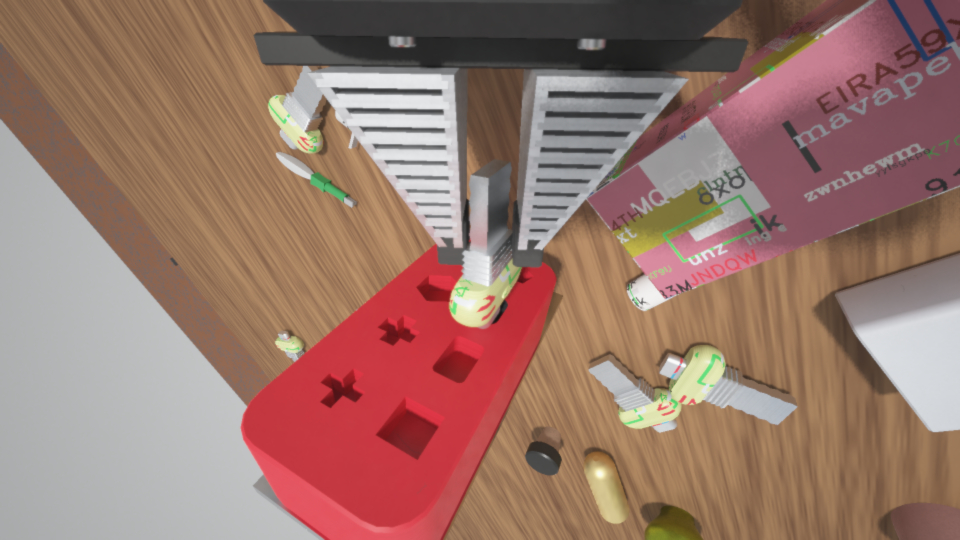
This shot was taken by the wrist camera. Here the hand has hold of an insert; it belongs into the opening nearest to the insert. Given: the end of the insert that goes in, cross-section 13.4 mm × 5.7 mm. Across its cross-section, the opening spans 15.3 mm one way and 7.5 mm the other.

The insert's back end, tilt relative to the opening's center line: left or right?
Left

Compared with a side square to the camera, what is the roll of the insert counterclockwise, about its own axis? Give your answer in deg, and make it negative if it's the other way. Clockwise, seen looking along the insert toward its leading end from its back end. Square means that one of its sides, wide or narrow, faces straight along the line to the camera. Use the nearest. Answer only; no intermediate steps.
-24

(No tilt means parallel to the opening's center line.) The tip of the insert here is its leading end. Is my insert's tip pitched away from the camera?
No.

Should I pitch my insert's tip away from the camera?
Yes.

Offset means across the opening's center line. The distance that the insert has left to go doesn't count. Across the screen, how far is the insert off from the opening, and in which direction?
2 mm to the left

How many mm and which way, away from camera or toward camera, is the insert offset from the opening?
5 mm toward the camera.

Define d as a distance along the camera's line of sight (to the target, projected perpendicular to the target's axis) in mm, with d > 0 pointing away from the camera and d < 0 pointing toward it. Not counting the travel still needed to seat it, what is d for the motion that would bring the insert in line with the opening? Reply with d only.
5

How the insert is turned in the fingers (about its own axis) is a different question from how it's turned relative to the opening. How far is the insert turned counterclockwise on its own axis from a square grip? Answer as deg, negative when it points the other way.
-24
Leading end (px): [487, 316]
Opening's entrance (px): [493, 310]

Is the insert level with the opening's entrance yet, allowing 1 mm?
Yes
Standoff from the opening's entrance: 1 mm
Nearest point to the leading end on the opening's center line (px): [493, 308]
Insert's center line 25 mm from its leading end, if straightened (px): [495, 258]
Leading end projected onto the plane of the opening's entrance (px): [487, 318]
